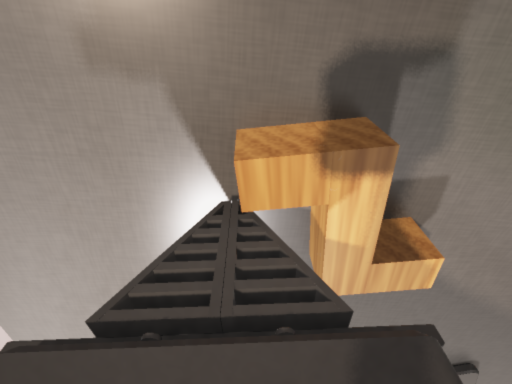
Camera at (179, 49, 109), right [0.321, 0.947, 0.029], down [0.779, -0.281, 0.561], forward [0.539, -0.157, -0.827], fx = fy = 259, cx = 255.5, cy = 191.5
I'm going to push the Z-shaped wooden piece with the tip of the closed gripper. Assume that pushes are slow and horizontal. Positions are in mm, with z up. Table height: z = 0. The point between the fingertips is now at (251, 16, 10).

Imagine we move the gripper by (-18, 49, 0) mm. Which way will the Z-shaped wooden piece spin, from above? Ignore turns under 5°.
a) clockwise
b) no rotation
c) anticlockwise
a

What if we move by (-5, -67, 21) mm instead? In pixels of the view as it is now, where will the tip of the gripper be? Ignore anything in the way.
(88, 274)

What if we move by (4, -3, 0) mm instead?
(231, 220)
